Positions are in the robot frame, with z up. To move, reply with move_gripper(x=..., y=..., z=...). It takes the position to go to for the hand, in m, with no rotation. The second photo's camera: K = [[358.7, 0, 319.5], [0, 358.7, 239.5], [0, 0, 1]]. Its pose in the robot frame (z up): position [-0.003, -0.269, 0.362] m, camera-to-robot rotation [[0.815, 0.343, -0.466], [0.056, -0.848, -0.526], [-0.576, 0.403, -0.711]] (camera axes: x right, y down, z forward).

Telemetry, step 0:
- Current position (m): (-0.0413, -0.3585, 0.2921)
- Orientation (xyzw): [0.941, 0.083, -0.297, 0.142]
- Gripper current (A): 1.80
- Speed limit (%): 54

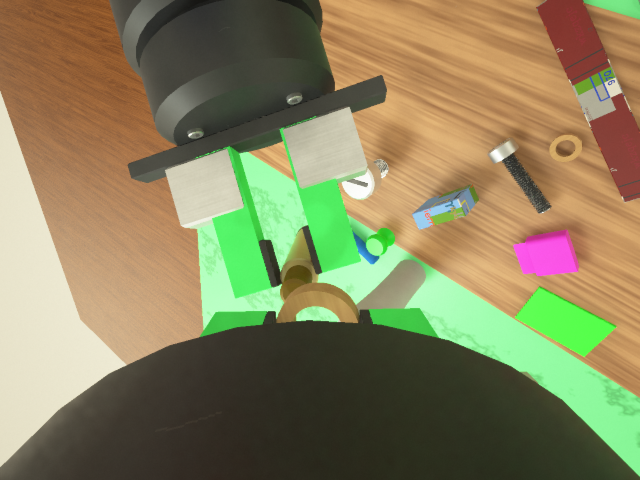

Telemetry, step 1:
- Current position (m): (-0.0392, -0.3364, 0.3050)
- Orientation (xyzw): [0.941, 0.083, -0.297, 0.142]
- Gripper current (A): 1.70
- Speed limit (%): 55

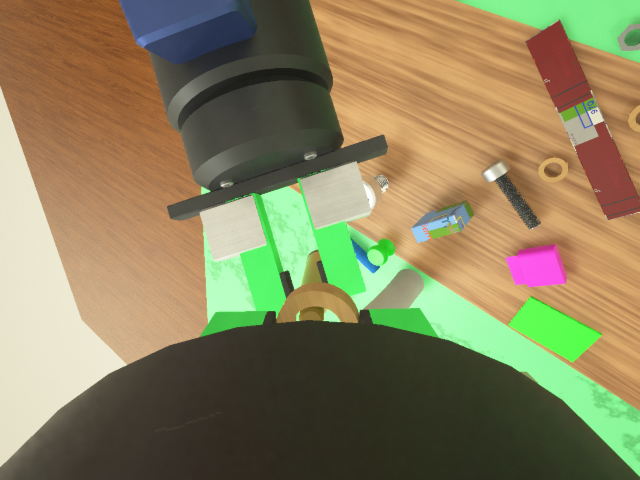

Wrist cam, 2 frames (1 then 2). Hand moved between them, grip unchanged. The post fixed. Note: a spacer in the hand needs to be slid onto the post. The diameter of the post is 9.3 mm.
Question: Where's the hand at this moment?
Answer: (-0.0392, -0.3364, 0.3050)

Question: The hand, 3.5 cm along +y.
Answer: move_gripper(x=-0.0392, y=-0.3014, z=0.3050)
